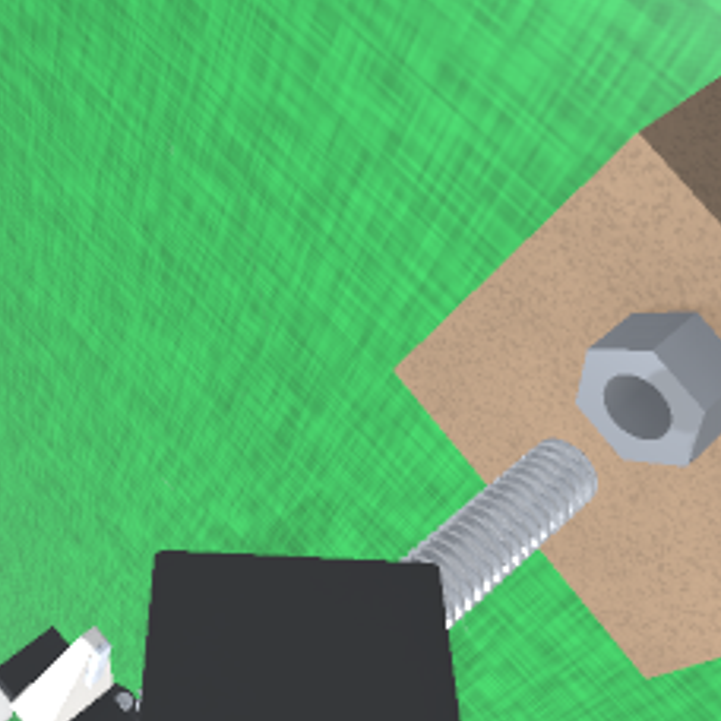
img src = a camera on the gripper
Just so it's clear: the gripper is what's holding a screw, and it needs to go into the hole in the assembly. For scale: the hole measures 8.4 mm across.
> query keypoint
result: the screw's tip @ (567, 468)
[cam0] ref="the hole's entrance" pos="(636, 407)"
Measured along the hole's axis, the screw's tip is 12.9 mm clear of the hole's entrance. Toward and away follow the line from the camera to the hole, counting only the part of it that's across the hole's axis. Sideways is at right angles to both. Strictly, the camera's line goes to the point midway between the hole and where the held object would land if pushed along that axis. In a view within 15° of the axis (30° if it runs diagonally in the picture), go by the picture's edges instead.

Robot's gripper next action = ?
It's lined up and straight, so guide it straight in.
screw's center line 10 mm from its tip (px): (508, 520)
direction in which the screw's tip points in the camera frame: [0.73, -0.48, 0.48]
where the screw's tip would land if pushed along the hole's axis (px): (635, 407)
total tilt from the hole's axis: 0°
